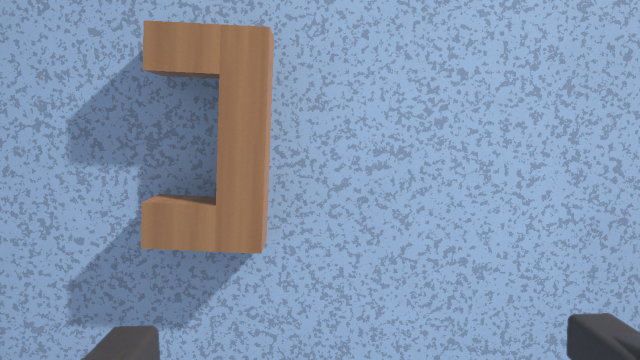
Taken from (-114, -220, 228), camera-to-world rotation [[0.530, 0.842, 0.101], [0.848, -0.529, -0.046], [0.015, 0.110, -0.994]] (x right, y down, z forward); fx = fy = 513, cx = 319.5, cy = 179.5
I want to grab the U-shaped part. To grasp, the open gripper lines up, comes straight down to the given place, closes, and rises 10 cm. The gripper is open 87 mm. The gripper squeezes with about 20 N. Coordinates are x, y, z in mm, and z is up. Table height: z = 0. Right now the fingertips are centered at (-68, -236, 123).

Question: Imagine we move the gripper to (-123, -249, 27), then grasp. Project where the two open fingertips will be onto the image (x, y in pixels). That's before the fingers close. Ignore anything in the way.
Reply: (126, 143) and (349, 138)

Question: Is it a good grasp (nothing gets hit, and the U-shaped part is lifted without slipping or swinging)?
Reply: No

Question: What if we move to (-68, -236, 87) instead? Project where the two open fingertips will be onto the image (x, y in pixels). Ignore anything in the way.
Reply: (197, 292) and (503, 284)
